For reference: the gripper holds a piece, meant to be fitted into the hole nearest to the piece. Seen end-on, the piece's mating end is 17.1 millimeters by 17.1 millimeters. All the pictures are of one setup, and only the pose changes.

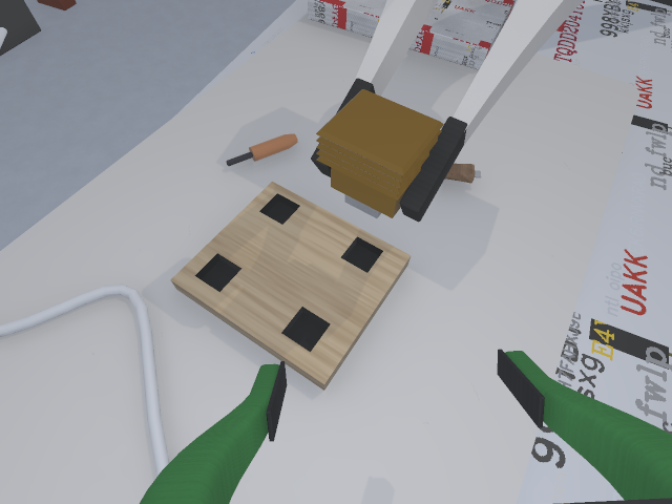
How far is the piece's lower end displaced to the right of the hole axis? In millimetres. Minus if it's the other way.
0.0
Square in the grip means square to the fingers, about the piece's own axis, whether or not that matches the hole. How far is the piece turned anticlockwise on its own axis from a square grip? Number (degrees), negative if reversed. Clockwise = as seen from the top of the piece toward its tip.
0
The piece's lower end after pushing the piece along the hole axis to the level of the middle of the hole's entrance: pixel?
(362, 254)
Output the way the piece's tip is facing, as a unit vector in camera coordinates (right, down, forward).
[-0.03, 0.53, 0.85]

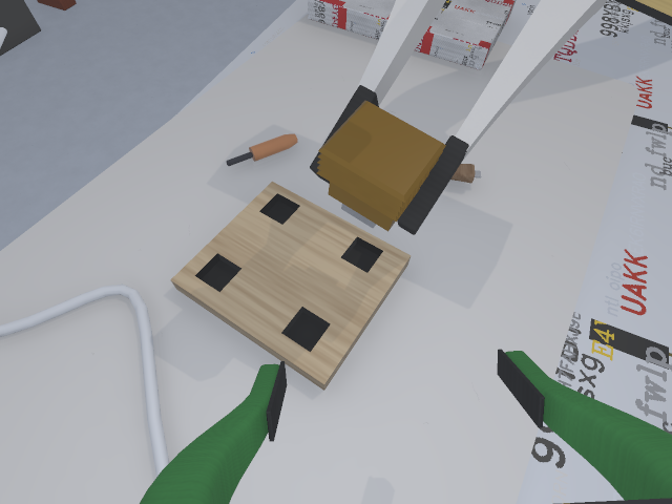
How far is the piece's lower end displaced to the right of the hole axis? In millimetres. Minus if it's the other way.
-1.2
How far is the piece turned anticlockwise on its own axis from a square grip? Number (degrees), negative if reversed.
0
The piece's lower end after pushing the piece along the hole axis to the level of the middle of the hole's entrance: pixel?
(359, 257)
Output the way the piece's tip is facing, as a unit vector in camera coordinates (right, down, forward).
[-0.09, 0.43, 0.90]

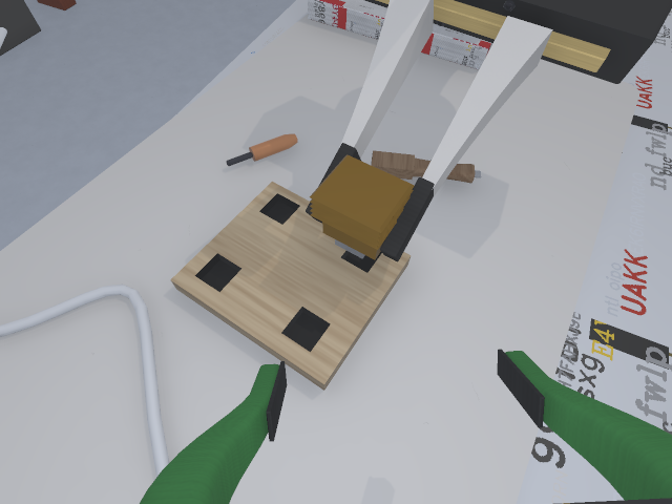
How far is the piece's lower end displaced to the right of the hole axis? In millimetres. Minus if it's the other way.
-4.0
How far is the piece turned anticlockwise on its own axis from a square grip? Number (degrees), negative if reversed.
0
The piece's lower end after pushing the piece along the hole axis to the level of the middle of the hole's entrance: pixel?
(355, 250)
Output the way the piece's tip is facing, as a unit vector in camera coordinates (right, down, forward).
[-0.03, 0.53, 0.85]

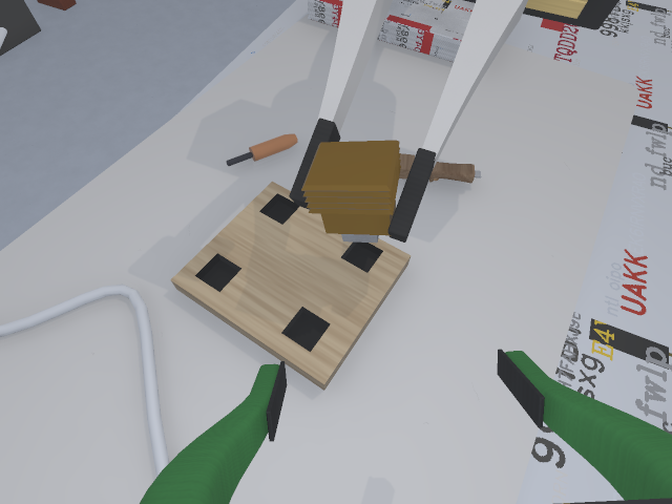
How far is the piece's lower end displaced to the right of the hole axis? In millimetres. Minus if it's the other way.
-1.3
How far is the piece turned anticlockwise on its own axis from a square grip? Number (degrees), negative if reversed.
11
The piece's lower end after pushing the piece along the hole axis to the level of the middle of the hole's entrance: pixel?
(359, 258)
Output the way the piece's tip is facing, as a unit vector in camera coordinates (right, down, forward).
[0.17, 0.63, 0.75]

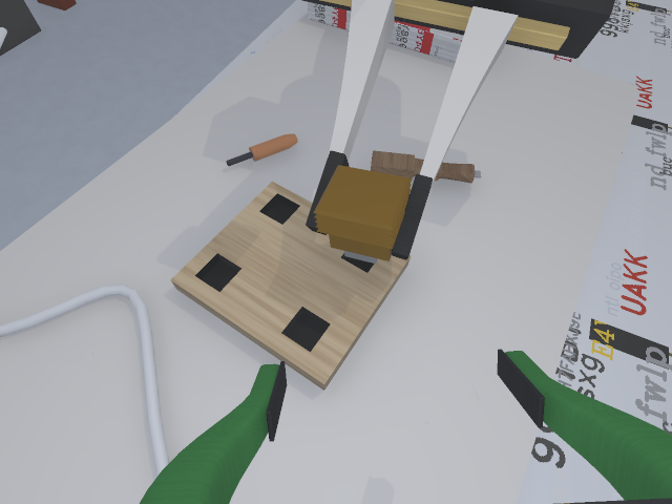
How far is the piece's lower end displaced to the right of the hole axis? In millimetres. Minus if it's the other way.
1.1
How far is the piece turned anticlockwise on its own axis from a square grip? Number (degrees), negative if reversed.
0
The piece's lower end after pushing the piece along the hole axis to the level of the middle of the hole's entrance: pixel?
(363, 256)
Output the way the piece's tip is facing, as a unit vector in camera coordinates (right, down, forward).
[0.07, 0.58, 0.81]

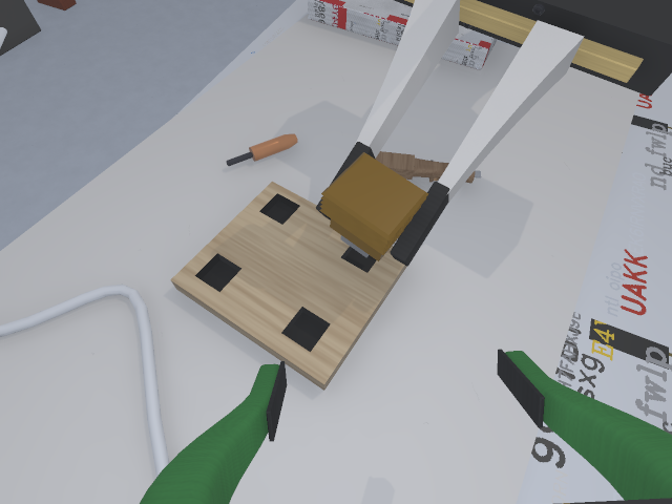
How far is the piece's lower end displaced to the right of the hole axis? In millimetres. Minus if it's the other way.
-1.0
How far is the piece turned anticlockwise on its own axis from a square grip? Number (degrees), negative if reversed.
-1
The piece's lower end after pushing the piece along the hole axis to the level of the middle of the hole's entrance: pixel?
(360, 250)
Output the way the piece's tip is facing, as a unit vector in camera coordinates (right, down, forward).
[-0.09, 0.45, 0.89]

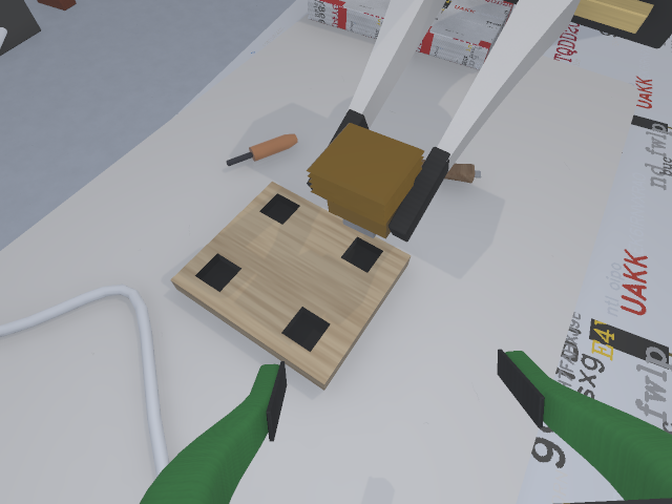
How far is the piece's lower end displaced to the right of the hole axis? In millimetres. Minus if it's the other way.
0.0
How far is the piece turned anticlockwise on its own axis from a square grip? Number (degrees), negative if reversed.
0
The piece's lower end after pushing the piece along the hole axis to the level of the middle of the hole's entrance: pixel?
(362, 254)
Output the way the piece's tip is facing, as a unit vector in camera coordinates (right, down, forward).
[0.08, 0.52, 0.85]

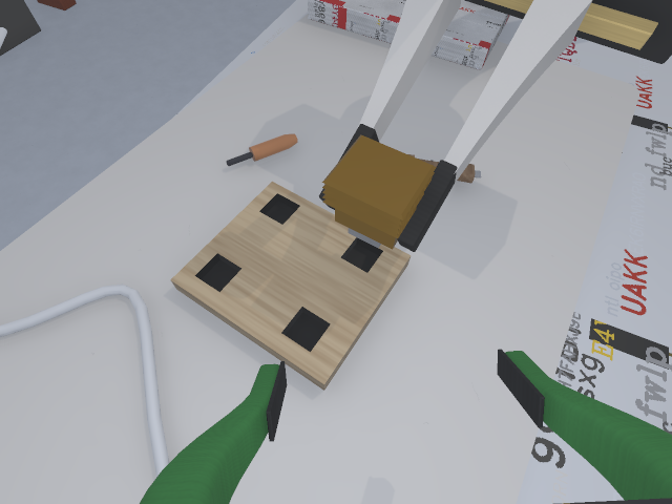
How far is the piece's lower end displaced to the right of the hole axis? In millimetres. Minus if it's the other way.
2.6
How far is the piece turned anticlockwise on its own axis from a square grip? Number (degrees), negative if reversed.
3
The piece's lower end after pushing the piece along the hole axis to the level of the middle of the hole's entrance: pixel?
(366, 256)
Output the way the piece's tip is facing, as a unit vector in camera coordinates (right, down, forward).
[-0.02, 0.50, 0.86]
